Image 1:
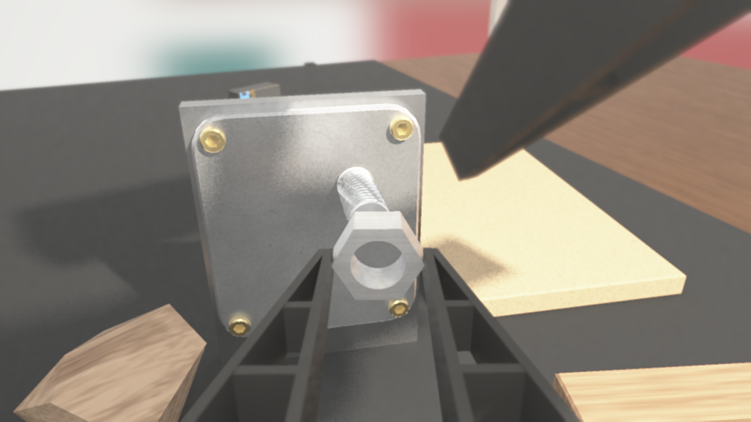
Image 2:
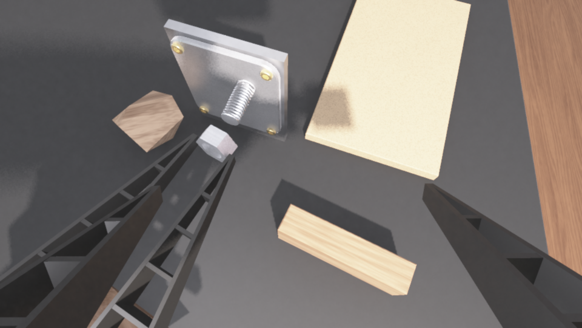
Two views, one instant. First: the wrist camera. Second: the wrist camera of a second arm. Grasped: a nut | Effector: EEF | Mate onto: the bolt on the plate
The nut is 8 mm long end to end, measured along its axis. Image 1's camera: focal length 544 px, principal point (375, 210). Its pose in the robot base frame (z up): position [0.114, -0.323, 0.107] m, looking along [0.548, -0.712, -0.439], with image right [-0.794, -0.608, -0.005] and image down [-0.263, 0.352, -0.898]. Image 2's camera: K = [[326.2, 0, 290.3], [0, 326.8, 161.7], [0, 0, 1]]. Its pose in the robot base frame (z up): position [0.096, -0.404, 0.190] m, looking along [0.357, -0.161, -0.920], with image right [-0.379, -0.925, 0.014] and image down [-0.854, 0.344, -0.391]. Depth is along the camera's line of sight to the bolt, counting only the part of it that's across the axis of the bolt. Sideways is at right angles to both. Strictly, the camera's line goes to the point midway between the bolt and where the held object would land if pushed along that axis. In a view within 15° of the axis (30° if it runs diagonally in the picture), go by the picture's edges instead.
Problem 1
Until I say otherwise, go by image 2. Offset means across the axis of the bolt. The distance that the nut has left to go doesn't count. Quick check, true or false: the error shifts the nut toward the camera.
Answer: False
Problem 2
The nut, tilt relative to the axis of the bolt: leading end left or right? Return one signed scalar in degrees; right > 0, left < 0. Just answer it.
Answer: 11
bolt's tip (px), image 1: (369, 220)
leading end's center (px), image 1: (377, 245)
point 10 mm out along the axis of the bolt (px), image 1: (378, 242)
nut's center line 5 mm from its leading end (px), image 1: (377, 257)
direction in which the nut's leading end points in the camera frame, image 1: [0.00, -0.40, 0.92]
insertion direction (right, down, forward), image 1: [-0.19, -0.43, 0.88]
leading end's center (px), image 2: (222, 137)
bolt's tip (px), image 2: (229, 120)
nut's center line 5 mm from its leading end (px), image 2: (215, 145)
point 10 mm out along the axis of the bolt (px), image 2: (221, 137)
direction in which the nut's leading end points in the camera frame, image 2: [0.50, -0.77, 0.38]
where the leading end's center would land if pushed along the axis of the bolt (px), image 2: (230, 121)
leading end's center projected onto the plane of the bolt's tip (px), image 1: (369, 225)
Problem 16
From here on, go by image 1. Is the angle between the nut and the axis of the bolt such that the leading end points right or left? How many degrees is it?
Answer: 9 degrees right
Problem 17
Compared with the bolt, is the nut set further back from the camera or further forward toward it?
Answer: Further back
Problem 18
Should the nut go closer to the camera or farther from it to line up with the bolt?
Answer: Closer
